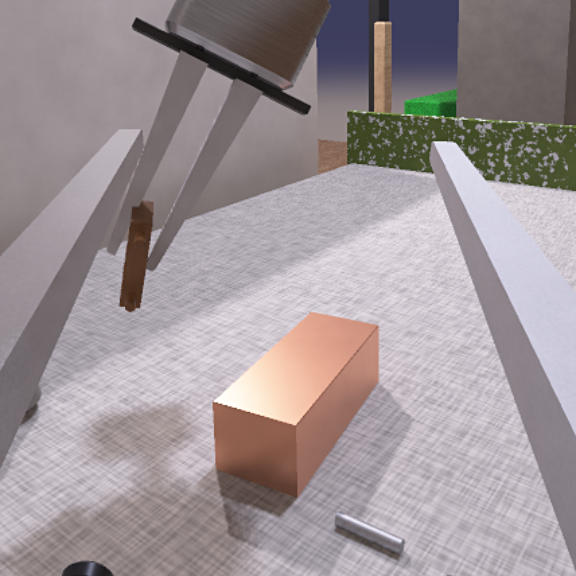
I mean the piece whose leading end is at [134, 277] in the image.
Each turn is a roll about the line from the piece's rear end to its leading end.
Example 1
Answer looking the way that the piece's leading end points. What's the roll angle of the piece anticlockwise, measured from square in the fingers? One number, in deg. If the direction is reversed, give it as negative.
-17
